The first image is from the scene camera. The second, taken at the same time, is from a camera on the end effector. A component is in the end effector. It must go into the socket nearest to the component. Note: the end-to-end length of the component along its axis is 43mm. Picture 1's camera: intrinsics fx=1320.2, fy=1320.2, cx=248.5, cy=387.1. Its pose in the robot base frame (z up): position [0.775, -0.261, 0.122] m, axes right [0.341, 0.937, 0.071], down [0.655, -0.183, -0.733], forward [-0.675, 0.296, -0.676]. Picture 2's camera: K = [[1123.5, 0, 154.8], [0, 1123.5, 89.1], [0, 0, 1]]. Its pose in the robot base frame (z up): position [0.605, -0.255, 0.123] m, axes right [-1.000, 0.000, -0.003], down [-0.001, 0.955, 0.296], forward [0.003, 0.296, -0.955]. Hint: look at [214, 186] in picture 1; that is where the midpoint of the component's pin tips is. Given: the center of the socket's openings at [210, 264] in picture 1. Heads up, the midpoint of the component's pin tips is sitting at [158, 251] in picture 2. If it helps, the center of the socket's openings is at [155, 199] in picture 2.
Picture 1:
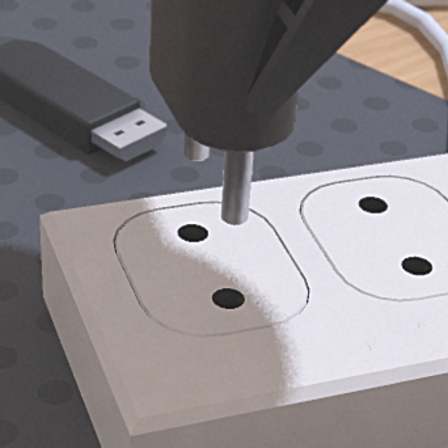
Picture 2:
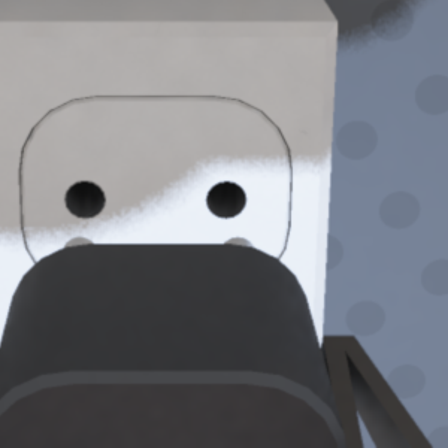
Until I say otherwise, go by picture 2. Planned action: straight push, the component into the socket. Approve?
Yes. It's lined up and straight, so push it straight in.
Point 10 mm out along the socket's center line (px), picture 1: [213, 217]
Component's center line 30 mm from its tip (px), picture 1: [225, 17]
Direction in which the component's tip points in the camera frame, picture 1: [-0.07, 0.74, 0.67]
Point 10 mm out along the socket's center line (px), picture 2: [155, 230]
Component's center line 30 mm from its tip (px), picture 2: [159, 387]
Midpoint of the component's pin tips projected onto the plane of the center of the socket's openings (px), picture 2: [158, 200]
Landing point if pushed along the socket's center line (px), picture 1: [210, 263]
